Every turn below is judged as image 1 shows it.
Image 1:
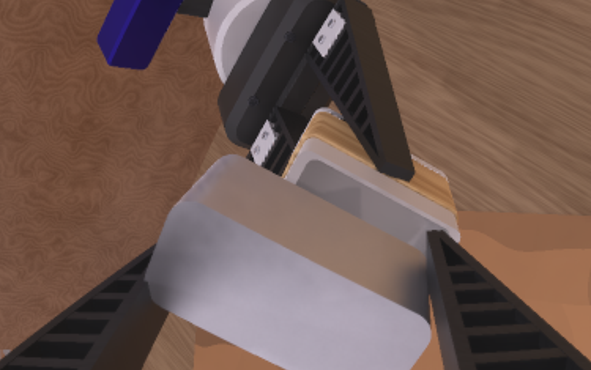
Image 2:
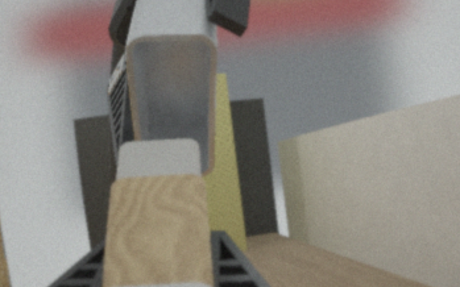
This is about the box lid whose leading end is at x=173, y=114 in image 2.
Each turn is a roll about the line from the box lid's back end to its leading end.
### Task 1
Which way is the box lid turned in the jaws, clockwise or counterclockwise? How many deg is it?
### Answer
clockwise, 30°
